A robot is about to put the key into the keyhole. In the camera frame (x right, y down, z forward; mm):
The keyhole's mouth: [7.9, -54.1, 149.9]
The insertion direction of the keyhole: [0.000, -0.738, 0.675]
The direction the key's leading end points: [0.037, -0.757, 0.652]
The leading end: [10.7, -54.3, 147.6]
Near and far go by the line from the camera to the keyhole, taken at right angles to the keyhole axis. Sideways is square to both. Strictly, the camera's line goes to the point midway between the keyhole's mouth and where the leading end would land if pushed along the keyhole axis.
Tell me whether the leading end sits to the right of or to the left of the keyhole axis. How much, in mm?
right, 3 mm
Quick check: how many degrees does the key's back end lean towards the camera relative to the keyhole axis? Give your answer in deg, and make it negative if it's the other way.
-1
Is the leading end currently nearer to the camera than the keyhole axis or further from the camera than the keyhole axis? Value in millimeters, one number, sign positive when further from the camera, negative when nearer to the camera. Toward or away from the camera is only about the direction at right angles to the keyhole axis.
-1
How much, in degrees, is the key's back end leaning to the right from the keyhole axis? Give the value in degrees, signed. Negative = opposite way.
-2
